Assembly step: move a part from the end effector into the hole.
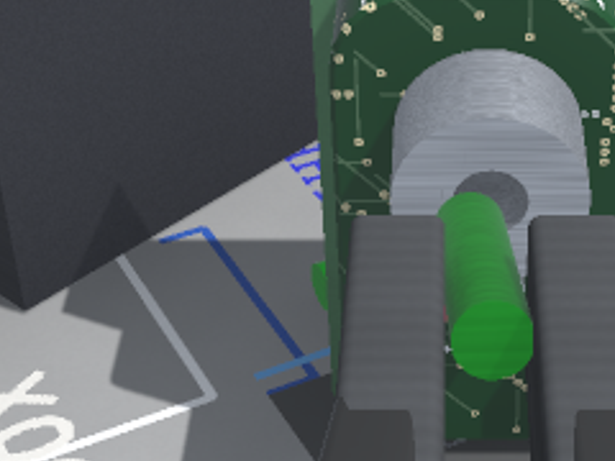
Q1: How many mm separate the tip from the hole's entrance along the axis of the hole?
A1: 7.9 mm
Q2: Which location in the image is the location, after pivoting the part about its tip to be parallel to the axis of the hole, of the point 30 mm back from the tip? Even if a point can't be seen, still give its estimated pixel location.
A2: (472, 418)
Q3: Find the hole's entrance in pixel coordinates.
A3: (490, 202)
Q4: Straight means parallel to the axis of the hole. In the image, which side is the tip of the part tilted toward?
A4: Left
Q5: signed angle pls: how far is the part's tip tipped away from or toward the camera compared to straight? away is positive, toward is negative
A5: +17°
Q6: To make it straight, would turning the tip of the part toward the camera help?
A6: Yes
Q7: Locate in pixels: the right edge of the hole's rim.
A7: (528, 201)
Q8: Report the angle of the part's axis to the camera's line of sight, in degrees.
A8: 19°
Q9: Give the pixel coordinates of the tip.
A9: (469, 226)
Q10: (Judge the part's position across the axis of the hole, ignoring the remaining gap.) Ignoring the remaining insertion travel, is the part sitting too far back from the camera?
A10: No.
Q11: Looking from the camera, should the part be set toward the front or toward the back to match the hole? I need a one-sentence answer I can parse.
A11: It should be set toward the back.
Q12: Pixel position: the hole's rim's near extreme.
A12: (489, 170)
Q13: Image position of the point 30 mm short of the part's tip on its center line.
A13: (491, 332)
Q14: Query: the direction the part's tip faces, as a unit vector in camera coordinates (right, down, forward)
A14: [-0.05, -0.32, 0.95]
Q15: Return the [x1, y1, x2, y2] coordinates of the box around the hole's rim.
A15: [452, 171, 528, 233]
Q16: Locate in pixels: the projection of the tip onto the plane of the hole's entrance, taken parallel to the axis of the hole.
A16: (468, 183)
